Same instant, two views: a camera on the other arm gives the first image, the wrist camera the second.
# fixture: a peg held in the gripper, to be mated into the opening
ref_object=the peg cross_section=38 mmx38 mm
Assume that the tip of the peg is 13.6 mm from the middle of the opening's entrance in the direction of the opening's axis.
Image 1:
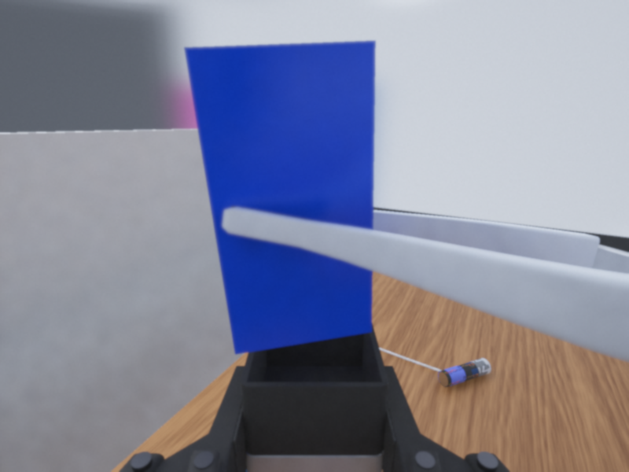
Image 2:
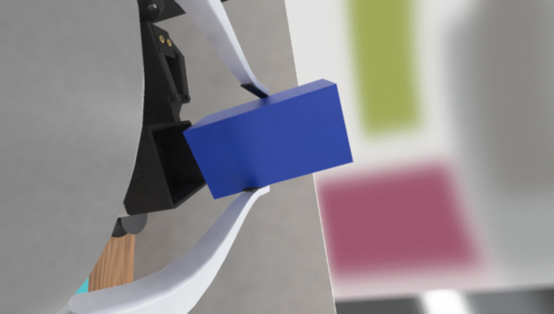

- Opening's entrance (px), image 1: (314, 342)
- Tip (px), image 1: (295, 305)
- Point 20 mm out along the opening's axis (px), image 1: (314, 287)
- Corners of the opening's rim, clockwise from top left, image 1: (264, 313), (364, 313), (382, 382), (246, 382)
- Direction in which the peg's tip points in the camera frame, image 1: [0.05, 0.92, 0.39]
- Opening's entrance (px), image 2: (182, 159)
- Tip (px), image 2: (210, 154)
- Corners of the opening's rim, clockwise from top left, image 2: (150, 128), (190, 123), (205, 181), (173, 205)
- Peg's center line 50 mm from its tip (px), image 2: (294, 129)
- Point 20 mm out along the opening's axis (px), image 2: (216, 153)
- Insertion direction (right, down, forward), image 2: [-0.97, 0.17, 0.16]
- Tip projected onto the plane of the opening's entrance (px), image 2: (188, 158)
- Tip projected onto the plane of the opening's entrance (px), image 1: (296, 341)
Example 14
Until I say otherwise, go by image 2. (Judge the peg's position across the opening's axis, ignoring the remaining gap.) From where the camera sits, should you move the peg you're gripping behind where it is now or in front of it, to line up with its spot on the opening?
In front
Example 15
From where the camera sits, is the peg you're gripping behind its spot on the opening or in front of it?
Behind
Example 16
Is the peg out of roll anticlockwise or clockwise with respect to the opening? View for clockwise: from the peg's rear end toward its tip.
Anticlockwise
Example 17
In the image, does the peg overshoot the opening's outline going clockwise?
No.
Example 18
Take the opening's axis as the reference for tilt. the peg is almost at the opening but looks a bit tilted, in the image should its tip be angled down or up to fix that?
its tip should be angled up.
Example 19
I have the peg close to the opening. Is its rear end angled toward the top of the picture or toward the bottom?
Top
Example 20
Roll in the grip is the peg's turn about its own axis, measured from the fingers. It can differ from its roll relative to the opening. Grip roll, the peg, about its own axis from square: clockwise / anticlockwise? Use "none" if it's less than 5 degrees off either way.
Anticlockwise
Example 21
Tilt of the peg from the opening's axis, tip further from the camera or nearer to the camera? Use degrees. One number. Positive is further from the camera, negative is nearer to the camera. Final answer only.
-2.2
